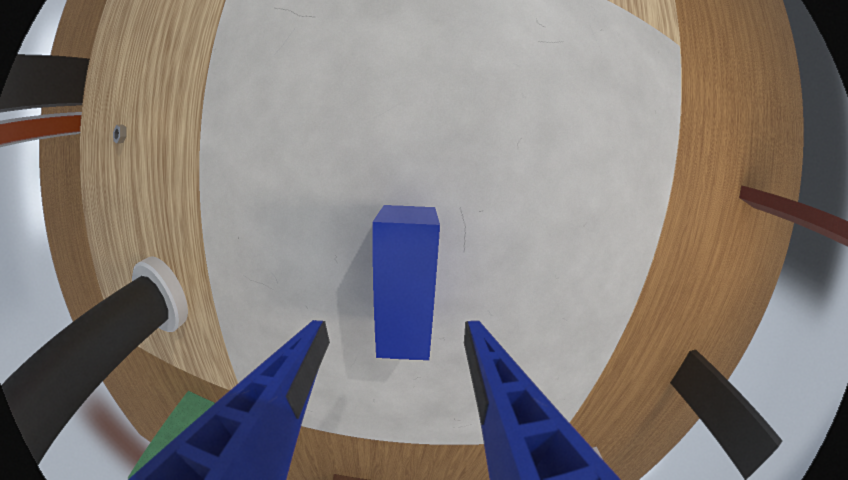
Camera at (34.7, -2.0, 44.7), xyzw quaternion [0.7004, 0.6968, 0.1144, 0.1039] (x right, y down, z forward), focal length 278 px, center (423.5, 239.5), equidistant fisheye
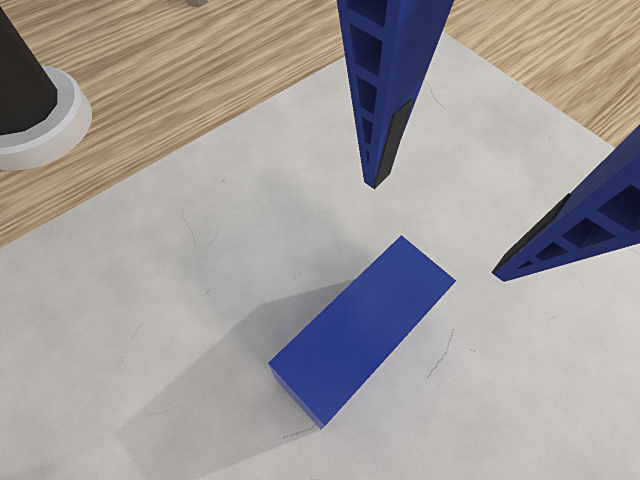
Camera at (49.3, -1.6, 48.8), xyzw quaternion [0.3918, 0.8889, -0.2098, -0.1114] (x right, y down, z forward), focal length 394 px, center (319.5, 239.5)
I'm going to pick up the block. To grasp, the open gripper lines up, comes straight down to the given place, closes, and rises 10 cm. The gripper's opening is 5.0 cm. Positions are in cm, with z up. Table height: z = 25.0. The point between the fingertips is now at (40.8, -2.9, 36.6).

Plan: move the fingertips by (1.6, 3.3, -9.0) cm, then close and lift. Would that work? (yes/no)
no

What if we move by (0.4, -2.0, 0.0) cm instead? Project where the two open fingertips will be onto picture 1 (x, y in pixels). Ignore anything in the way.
(283, 336) and (408, 342)

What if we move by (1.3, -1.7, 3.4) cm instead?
(263, 416) and (418, 433)
